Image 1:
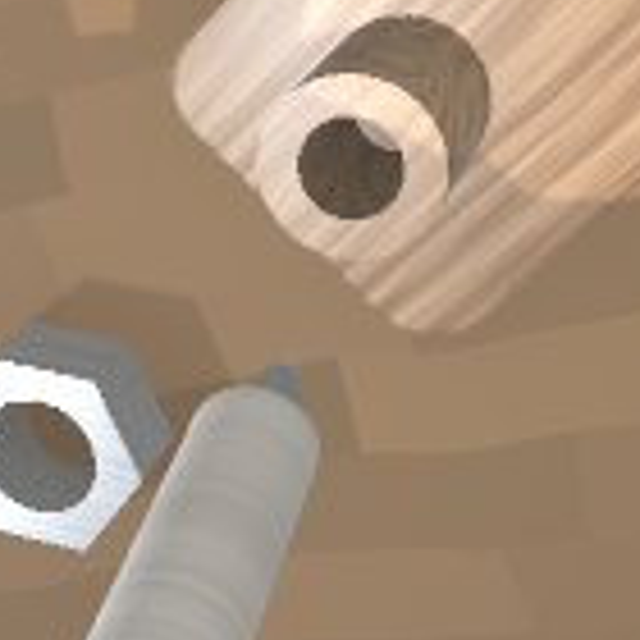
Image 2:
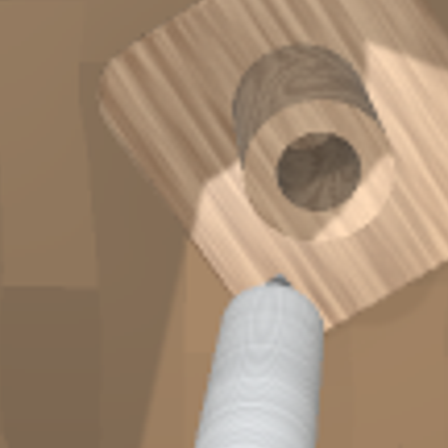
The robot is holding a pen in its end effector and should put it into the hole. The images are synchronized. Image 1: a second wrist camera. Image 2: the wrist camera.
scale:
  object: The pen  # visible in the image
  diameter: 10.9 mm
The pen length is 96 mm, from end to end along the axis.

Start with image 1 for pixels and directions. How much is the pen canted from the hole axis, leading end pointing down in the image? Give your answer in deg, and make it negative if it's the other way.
-8
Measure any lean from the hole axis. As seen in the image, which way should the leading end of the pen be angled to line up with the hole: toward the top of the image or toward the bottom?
bottom
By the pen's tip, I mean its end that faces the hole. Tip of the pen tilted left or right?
Left
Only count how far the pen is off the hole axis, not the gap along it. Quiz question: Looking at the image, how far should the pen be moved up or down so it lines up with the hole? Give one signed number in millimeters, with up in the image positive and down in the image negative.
+7.2 mm
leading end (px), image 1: [289, 359]
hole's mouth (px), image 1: [350, 168]
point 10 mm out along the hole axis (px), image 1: [326, 199]
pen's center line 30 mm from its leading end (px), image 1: [202, 567]
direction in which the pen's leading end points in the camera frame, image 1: [0.33, -0.52, 0.79]
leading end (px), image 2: [280, 278]
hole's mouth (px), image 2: [318, 172]
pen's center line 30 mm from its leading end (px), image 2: [260, 413]
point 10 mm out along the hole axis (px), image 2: [327, 200]
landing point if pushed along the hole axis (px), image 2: [260, 175]
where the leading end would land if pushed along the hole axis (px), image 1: [371, 237]
